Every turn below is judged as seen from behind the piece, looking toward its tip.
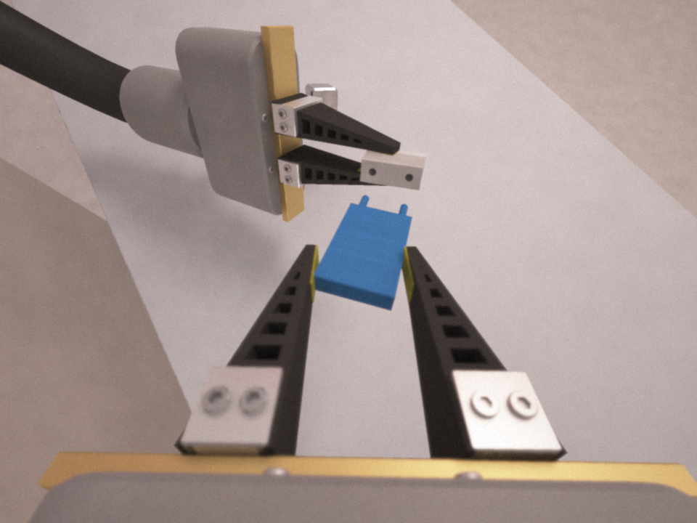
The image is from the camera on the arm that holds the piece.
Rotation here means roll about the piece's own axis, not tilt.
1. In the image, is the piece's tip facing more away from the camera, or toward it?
Away
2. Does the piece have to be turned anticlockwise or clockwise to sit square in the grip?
Anticlockwise
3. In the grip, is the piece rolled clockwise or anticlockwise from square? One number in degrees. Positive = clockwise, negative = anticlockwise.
+5
